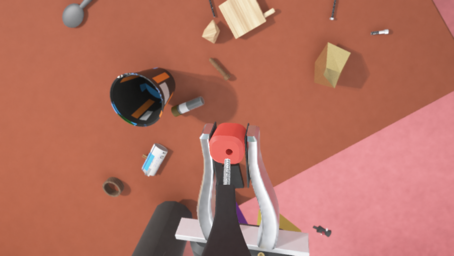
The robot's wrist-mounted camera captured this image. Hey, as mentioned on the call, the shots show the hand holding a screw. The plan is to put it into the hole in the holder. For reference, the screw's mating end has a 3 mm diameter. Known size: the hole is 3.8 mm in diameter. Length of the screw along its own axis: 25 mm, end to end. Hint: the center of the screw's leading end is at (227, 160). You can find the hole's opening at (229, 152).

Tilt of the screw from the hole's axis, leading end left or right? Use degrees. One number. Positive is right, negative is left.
-14
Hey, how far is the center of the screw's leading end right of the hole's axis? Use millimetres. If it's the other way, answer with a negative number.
1
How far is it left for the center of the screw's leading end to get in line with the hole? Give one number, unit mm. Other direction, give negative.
1
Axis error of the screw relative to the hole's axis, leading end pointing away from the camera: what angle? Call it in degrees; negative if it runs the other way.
-11
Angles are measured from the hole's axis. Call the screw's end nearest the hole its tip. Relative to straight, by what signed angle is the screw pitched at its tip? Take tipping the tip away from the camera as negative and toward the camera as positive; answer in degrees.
+11°
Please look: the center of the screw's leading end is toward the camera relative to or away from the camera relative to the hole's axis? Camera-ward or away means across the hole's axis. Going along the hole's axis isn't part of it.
toward
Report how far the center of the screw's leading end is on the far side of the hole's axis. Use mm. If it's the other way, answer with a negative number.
-2
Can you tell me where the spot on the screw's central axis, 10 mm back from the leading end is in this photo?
(226, 176)
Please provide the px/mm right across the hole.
1.9
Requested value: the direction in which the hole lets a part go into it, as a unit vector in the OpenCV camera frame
[0.21, -0.43, 0.88]
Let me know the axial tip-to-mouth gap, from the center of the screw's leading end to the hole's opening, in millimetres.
11
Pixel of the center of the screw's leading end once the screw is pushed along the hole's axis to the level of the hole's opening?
(231, 148)
